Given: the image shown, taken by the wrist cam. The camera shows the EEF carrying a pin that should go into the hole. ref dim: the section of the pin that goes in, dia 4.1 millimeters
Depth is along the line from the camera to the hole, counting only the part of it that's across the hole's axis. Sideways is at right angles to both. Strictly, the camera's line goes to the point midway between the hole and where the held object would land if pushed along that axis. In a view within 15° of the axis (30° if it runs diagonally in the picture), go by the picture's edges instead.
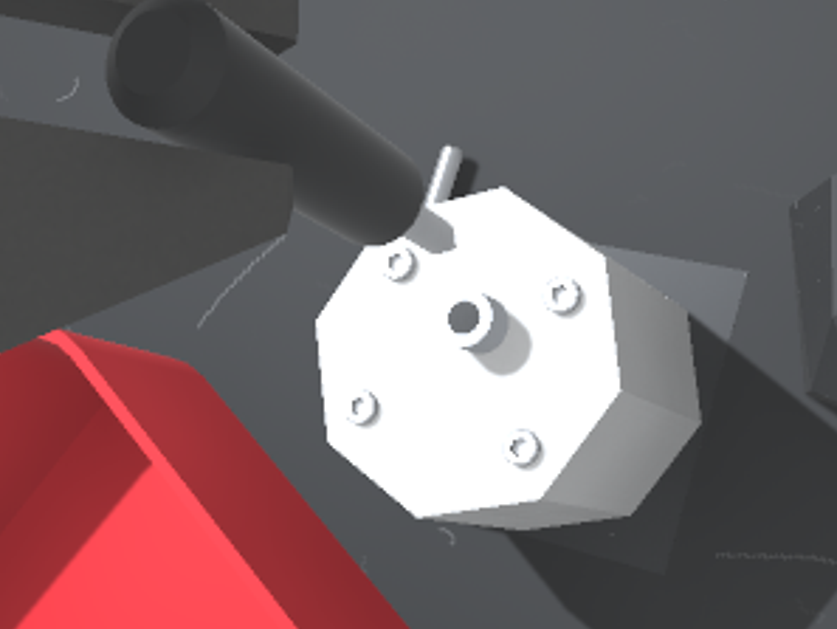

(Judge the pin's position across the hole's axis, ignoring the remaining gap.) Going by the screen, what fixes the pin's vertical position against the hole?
Bring it lower

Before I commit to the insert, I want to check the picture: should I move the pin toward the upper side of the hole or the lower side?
Move it toward the lower side in the picture.

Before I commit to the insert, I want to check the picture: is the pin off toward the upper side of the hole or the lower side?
It's off toward the upper side in the picture.

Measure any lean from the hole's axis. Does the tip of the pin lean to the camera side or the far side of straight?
It leans to the far side, by 5°.

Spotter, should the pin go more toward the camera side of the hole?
No

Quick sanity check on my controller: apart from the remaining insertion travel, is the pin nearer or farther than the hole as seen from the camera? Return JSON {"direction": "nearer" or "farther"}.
{"direction": "nearer"}

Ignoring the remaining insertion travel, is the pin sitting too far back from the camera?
No.
